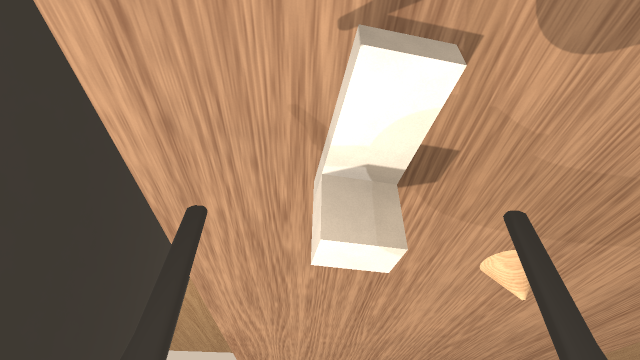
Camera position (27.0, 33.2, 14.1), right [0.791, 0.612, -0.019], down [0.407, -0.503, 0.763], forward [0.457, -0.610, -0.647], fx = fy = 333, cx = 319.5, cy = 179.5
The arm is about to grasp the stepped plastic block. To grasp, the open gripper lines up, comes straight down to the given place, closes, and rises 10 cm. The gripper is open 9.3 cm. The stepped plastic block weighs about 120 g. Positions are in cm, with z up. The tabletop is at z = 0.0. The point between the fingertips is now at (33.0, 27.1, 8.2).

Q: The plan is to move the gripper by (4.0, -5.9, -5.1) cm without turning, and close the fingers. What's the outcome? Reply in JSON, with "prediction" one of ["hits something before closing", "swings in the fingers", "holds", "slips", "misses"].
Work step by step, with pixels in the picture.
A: Open fingertips: (252, 207) and (414, 210)
Their height above the table: 3.1 cm
Way in: clear.
The fingers overlap it by 2.9 cm from their tips.
Width at the pads: 4.7 cm
Once gripped, the pads press on it about 15° from head-on.
Weight: about 120 g
Center of mass: (365, 172), 2.1 cm horizontally from the middle of where it's gripped
The pads can hold that.
Answer: {"prediction": "holds"}
